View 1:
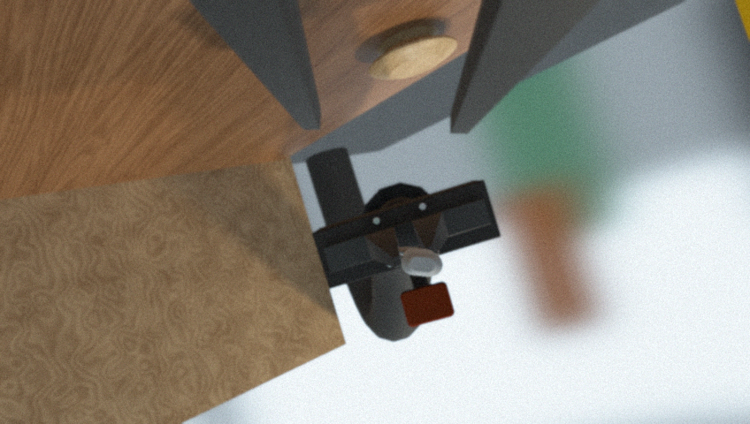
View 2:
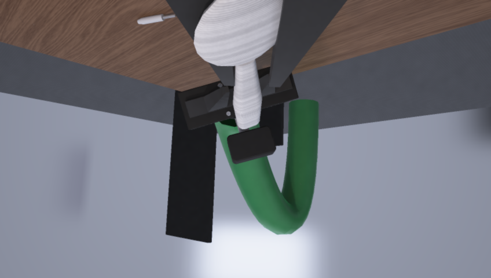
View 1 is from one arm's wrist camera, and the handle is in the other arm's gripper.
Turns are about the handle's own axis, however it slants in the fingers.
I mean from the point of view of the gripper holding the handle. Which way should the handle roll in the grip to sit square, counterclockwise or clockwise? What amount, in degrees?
clockwise, 22.7 degrees

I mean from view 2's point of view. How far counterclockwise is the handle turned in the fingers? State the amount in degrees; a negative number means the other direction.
22.7

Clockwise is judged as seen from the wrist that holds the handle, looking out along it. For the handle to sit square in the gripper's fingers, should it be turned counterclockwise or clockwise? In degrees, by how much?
clockwise, 22.7 degrees

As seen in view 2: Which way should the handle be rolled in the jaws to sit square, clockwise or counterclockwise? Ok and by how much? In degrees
clockwise, 22.7 degrees
